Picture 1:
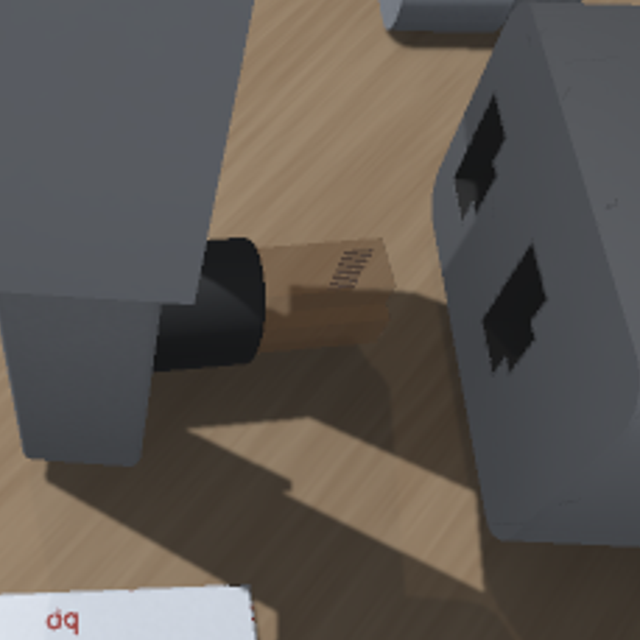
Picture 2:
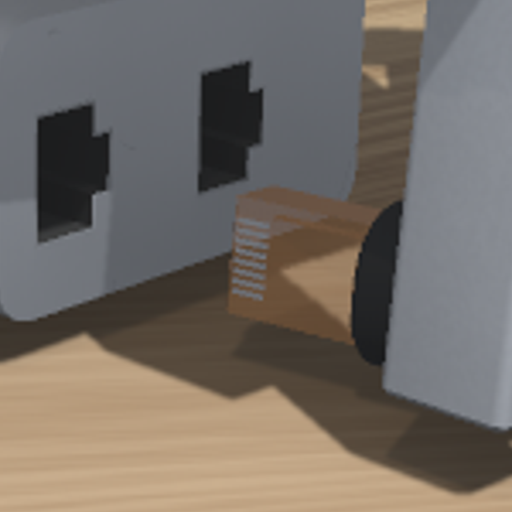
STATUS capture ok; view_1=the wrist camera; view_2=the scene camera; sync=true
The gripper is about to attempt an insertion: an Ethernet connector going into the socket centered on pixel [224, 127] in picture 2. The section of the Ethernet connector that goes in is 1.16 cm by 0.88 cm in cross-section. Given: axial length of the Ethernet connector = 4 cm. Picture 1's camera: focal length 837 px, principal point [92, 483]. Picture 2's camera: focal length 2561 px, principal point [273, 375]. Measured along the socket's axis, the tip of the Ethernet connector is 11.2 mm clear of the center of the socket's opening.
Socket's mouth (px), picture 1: [511, 311]
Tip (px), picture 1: [374, 291]
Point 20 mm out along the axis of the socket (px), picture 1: [321, 303]
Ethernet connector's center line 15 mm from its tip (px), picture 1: [249, 302]
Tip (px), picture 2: [248, 248]
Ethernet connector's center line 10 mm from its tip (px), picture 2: [338, 269]
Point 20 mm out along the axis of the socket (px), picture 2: [380, 171]
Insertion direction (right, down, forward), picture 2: [-0.76, -0.27, 0.59]
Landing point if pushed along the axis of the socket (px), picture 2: [162, 220]
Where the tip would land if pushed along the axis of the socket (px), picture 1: [469, 295]
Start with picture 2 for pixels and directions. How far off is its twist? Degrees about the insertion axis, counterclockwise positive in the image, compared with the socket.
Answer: -6
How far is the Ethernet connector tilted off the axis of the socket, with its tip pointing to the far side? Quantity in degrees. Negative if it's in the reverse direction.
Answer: -8
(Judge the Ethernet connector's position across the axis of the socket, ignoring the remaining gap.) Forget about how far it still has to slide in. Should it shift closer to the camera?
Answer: No
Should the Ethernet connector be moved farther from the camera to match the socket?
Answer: Yes
